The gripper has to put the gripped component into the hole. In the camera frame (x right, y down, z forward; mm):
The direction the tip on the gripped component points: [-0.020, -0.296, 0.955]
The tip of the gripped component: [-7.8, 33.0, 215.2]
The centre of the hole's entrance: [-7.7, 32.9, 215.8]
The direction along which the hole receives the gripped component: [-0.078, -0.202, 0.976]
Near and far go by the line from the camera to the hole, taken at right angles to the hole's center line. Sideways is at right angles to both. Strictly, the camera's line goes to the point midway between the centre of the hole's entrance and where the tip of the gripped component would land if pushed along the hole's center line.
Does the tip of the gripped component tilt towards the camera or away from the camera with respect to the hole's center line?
towards
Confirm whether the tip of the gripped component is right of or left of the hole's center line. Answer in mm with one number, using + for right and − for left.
-0.1
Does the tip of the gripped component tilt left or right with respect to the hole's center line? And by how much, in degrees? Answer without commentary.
4 deg right
